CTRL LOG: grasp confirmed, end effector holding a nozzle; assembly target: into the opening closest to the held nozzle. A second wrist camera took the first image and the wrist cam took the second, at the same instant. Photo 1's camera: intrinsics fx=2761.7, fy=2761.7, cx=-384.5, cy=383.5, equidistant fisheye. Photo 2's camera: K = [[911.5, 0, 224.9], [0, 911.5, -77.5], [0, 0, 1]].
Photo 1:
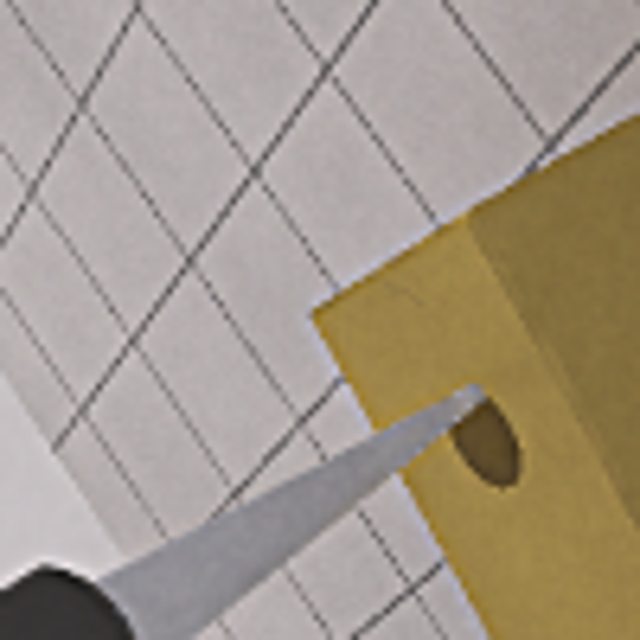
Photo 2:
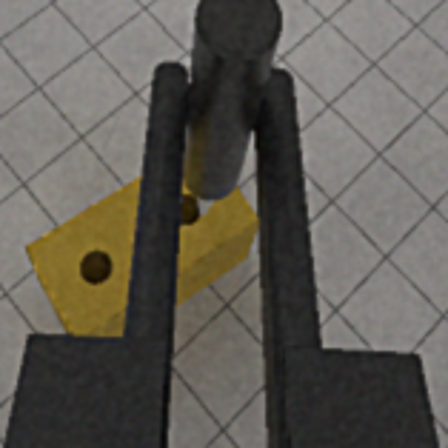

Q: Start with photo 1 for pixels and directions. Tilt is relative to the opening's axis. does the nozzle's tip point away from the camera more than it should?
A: yes
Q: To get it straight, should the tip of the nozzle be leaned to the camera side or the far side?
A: Lean it 2.4° to the camera side.
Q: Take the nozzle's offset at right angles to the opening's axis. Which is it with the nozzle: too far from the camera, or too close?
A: Too close to the camera, 3.2 mm.
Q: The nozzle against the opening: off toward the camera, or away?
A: toward the camera
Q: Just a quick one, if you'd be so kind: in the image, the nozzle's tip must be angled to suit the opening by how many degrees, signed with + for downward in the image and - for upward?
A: +2.1°
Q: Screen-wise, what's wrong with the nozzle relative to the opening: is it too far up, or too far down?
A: It's too far up on the screen.
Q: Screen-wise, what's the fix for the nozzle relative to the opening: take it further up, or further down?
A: Take it further down on the screen.
